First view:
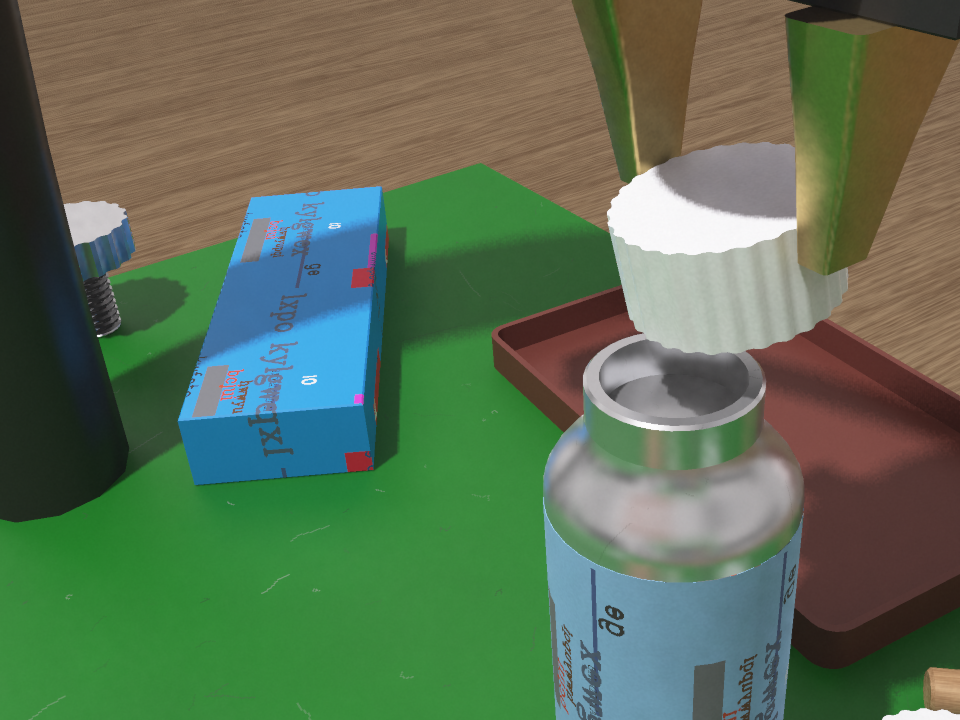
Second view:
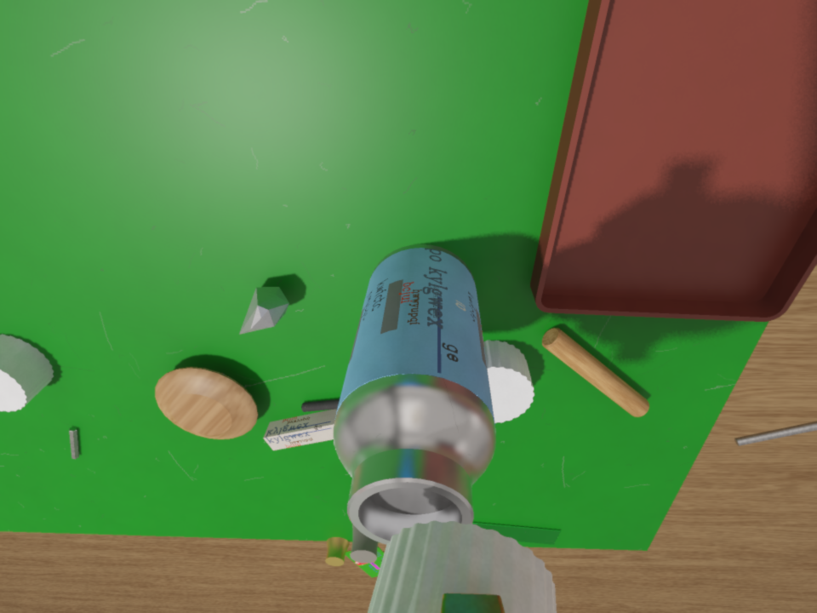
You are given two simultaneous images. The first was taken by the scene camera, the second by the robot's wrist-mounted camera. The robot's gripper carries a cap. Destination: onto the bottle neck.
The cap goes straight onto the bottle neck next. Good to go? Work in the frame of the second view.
No. Swing the cap's back end 10° right and 4° to the far side, pivoting on its leading end. Move the cap 14.8 mm left. Then guide it straight on.
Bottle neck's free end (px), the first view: (673, 375)
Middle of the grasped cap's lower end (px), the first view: (735, 290)
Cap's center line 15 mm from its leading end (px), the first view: (724, 223)
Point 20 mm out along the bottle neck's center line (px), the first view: (675, 285)
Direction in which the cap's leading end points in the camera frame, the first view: [0.26, 0.80, 0.53]
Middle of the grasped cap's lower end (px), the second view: (466, 574)
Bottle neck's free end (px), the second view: (409, 518)
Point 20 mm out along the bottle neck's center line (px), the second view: (405, 599)
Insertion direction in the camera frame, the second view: [0.05, -0.57, 0.82]
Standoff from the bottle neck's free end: 13.8 mm
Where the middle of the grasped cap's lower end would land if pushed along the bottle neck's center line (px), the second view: (463, 520)
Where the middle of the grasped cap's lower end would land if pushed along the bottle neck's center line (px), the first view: (732, 351)
